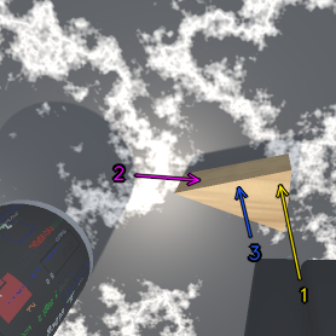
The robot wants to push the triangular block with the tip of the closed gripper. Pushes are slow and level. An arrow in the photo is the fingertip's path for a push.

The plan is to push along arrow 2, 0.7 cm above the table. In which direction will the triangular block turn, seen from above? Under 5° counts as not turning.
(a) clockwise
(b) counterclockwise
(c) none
c
